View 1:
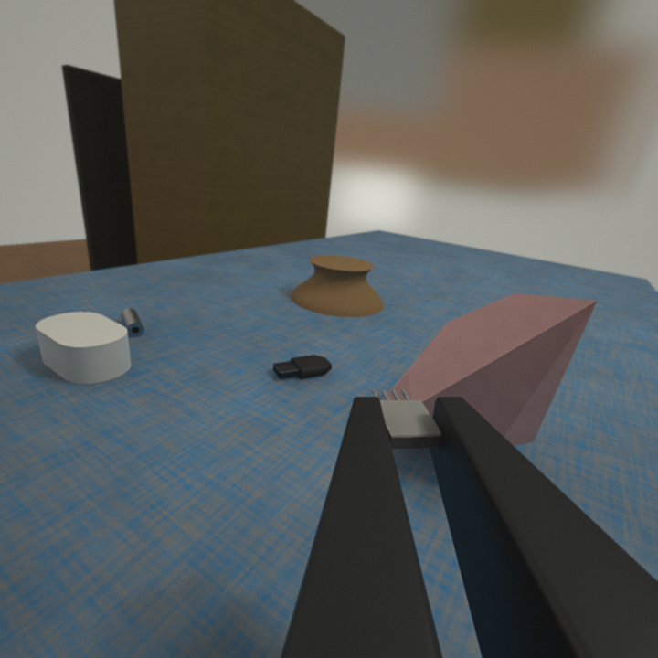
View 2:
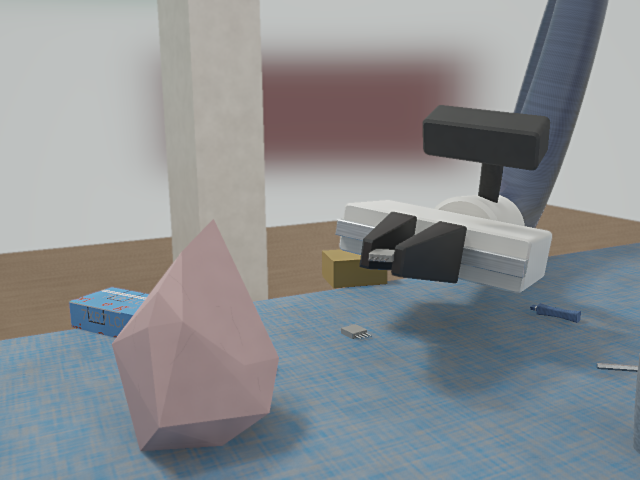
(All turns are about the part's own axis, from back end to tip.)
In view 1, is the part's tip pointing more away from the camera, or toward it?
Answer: Away

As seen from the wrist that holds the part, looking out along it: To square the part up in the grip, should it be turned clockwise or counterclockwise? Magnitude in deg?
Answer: Counterclockwise, 7 degrees

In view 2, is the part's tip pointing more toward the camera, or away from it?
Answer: Toward

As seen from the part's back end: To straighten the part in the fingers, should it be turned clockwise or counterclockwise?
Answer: Counterclockwise

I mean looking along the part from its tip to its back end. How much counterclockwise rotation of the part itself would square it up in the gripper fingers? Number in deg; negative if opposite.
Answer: -7

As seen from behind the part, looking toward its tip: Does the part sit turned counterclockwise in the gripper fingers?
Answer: No
